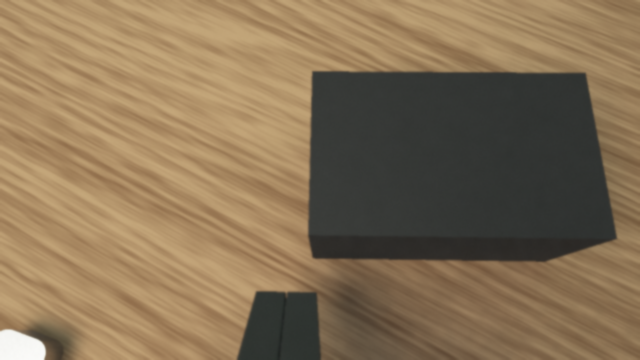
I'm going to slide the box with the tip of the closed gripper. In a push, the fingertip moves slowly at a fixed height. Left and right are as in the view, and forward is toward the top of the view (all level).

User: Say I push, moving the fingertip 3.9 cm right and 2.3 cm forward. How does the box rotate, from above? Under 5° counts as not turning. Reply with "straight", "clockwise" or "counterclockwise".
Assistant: straight

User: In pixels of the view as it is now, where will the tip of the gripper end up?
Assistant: (434, 224)
